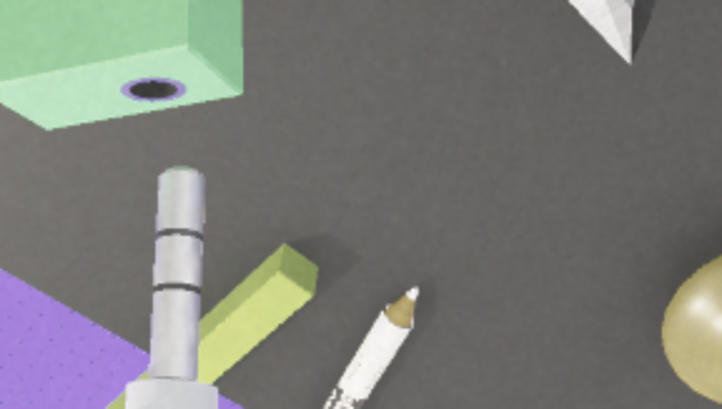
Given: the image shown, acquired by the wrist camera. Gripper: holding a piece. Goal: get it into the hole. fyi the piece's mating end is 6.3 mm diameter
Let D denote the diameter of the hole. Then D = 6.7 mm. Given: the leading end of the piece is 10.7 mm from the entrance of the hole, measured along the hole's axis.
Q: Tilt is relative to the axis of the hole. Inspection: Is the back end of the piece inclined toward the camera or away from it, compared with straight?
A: The back end is inclined 3.2° toward the camera.

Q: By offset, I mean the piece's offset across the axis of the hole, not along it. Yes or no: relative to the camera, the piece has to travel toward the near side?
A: Yes

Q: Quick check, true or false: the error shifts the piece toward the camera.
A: False
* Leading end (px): (182, 172)
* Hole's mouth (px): (153, 89)
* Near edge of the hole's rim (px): (153, 80)
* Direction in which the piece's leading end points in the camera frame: [0.04, -0.97, 0.25]
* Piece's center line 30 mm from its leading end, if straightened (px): (186, 390)
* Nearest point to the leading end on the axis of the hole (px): (154, 165)
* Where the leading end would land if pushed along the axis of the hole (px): (181, 98)
